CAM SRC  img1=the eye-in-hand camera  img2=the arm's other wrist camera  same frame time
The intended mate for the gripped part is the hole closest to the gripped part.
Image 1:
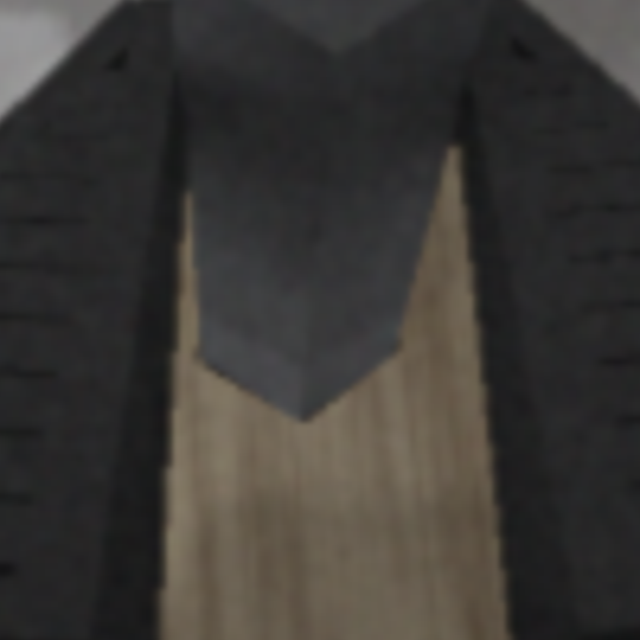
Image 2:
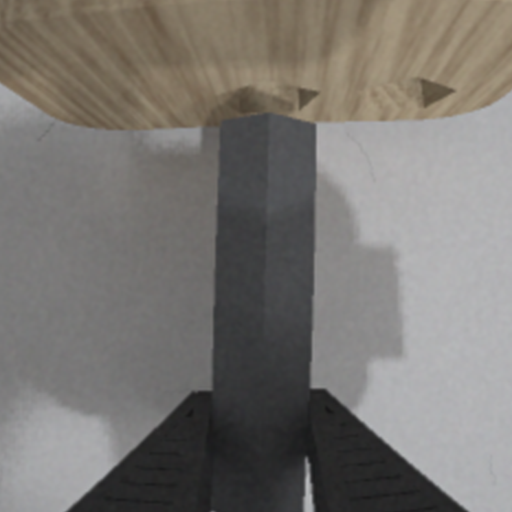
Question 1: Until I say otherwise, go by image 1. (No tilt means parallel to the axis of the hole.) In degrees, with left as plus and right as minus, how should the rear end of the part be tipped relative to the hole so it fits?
+3°

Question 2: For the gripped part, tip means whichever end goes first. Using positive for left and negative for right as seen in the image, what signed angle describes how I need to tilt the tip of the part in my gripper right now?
-3°

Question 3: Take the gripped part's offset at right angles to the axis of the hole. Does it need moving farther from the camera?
Yes.
